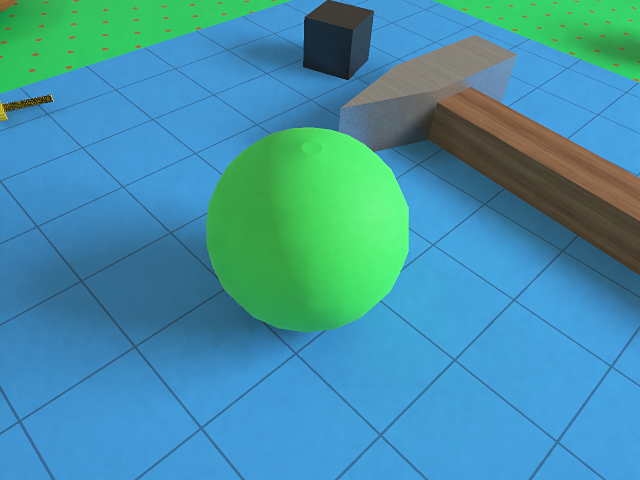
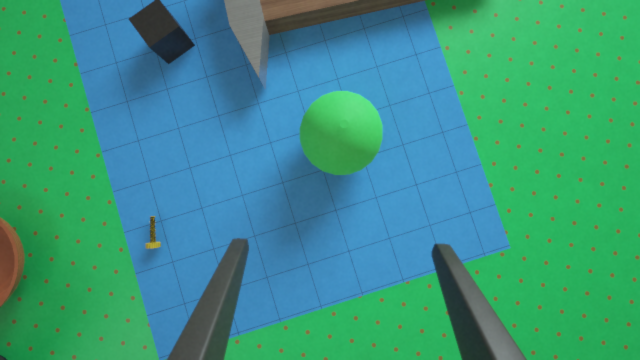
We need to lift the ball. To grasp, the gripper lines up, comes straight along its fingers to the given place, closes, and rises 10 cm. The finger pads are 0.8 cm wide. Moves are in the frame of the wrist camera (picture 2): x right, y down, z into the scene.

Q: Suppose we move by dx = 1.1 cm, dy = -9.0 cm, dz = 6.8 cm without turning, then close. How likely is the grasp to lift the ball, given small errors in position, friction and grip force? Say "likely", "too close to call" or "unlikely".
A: unlikely

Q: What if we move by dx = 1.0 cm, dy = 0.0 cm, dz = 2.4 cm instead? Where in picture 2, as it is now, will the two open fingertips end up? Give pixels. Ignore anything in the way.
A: (276, 233) and (433, 238)

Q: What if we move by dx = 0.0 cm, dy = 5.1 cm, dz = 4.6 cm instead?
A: (266, 308) and (403, 312)

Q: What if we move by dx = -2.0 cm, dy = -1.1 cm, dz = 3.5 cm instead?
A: (229, 211) and (375, 215)

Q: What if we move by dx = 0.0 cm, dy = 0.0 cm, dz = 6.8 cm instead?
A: (272, 222) and (394, 225)

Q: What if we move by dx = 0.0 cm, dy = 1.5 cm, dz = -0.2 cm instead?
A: (247, 277) and (434, 282)

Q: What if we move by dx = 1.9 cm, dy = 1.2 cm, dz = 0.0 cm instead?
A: (288, 268) and (472, 273)

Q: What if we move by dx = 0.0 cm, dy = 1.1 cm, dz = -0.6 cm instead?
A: (245, 270) and (437, 275)
